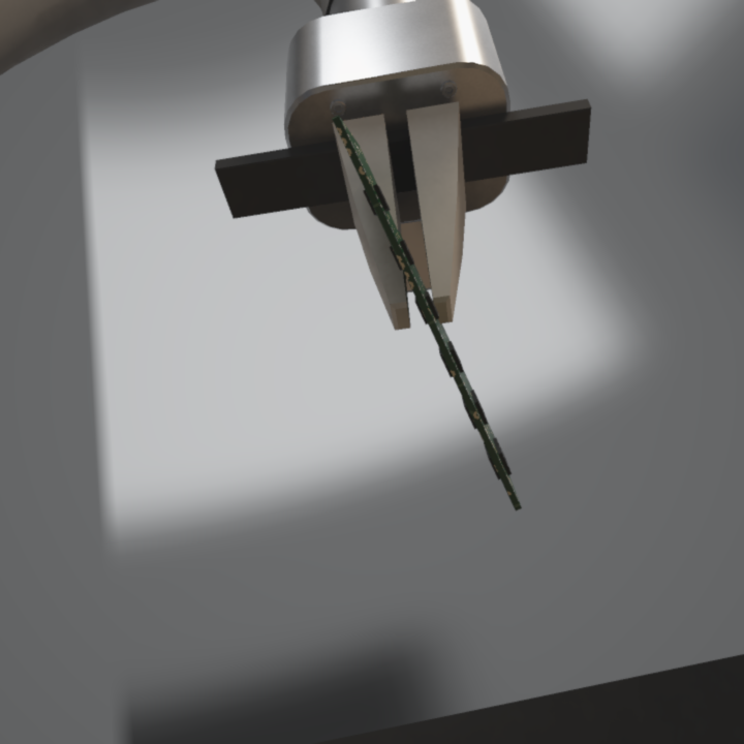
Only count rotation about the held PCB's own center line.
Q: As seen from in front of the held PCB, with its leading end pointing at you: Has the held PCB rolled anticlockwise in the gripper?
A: Yes
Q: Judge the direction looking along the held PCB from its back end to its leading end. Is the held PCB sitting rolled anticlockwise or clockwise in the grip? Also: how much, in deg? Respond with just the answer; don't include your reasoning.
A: 17 deg clockwise
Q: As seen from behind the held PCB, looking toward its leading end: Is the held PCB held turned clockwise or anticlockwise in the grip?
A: Clockwise
